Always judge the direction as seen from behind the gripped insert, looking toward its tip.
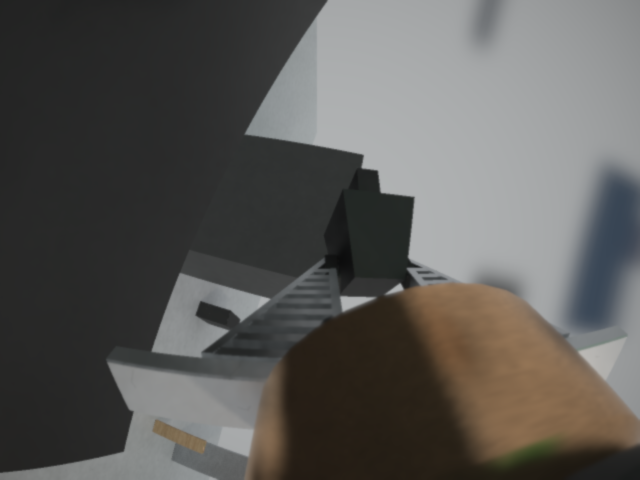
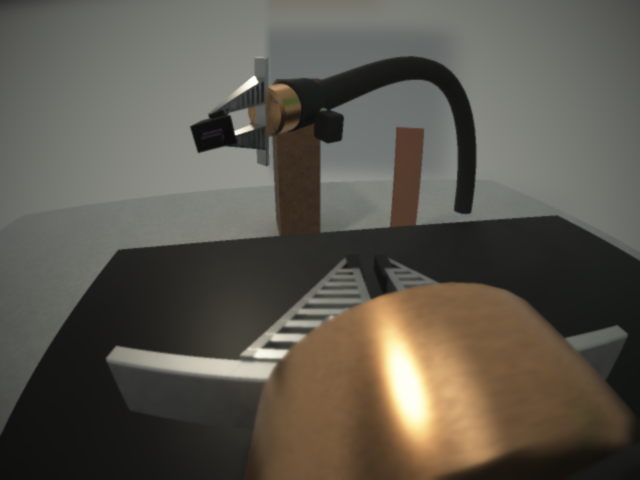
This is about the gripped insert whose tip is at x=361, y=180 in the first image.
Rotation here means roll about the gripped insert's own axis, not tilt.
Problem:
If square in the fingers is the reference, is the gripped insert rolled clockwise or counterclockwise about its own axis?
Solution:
Clockwise
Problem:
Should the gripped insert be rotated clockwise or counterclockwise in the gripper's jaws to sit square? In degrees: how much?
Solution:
9.4° counterclockwise
